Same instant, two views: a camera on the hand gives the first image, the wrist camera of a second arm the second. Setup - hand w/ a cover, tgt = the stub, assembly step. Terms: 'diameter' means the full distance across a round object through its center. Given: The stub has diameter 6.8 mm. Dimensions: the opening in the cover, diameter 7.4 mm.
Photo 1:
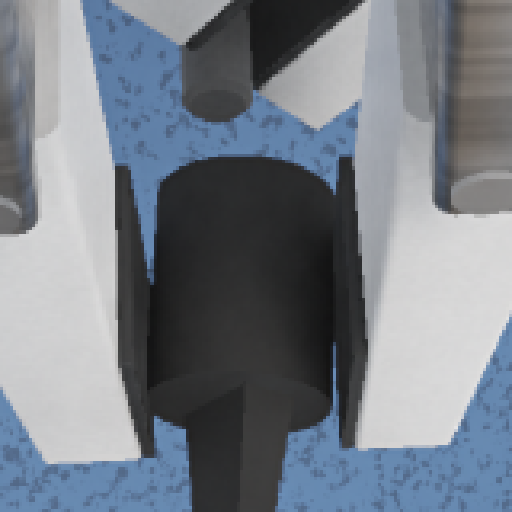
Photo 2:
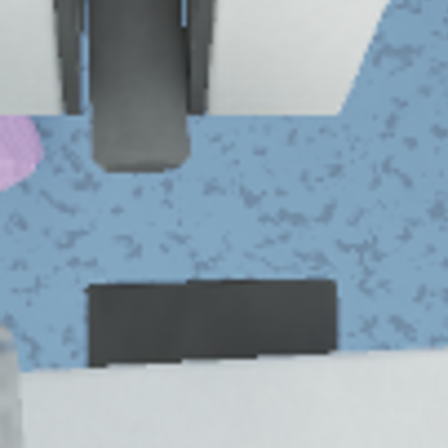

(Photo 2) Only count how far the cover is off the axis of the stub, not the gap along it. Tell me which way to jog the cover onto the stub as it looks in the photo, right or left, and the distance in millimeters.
Left, 4 millimeters
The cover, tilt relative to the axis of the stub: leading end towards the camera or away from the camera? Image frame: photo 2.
towards
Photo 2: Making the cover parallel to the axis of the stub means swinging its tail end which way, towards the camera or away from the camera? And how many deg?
6° towards
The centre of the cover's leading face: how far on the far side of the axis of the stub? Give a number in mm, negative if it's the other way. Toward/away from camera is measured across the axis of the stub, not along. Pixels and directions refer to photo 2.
1
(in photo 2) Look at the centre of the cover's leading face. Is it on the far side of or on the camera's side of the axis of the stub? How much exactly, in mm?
1 mm to the far side
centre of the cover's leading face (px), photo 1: (246, 198)
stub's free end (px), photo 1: (217, 106)
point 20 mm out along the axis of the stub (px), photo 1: (225, 291)
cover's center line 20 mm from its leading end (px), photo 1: (238, 391)
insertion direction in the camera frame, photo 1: [-0.05, -0.93, 0.36]
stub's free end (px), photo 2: (141, 168)
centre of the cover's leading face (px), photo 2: (211, 281)
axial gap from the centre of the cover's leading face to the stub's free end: 8 mm
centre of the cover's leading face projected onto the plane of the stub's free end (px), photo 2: (206, 167)
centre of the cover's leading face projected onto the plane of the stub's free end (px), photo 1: (243, 129)
